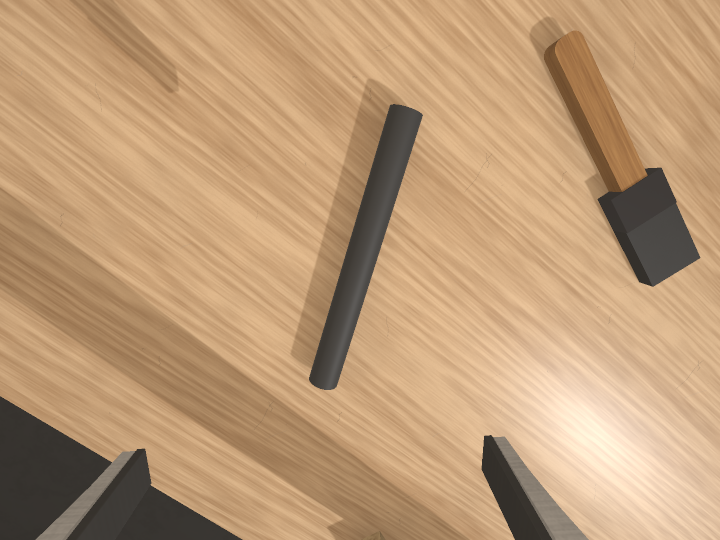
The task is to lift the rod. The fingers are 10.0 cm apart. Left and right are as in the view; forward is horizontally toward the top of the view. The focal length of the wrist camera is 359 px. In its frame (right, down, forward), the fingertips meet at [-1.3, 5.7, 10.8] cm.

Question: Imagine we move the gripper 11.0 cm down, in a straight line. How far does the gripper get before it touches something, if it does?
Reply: All the way

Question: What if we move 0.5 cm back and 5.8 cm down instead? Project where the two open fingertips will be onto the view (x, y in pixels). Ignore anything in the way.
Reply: [218, 376] and [435, 369]

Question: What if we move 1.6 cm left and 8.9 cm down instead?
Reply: [207, 339] and [393, 334]
